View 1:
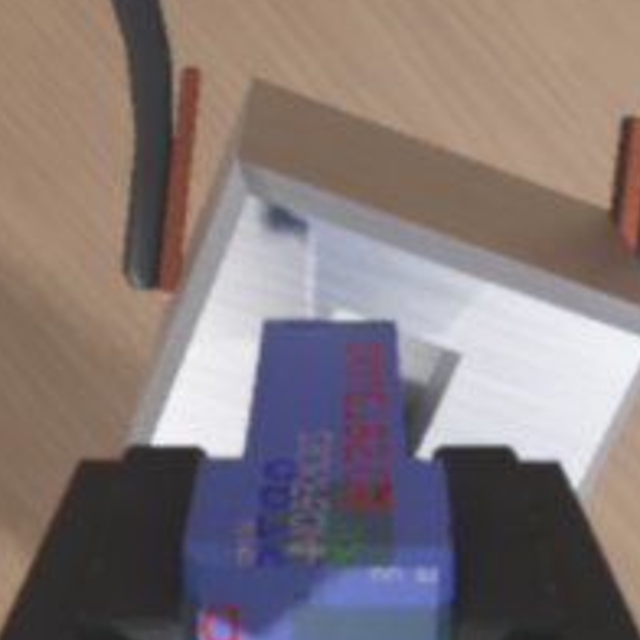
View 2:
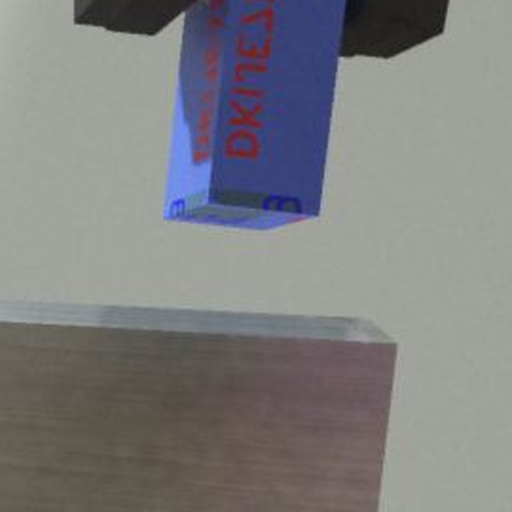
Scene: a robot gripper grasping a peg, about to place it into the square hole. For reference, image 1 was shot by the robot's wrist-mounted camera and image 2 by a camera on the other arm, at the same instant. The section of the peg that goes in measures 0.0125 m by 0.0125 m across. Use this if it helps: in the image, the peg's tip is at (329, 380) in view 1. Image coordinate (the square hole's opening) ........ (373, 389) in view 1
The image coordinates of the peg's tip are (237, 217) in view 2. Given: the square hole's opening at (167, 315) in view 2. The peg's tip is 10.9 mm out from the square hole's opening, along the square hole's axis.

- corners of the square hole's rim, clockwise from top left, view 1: (334, 307), (463, 353), (411, 469), (285, 425)
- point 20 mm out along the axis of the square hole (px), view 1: (381, 486)
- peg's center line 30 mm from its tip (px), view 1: (322, 557)
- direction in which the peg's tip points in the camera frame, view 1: [0.02, -0.33, 0.94]
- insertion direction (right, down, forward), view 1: [0.00, -0.32, 0.95]
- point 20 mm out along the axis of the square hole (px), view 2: (183, 140)
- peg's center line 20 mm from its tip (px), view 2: (258, 31)
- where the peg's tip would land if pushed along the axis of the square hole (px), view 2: (227, 316)
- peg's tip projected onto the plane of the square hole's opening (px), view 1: (328, 334)
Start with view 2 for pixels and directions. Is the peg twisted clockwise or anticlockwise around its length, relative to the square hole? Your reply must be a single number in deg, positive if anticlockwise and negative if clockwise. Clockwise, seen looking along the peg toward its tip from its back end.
21
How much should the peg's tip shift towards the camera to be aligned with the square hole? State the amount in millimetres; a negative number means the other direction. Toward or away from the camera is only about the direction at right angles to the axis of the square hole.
-3.9
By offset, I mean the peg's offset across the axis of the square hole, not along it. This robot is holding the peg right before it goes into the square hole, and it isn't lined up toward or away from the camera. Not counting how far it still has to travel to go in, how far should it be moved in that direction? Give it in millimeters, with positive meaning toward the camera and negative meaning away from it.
-3.9 mm
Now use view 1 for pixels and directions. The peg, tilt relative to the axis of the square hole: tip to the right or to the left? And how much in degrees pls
right, 1°
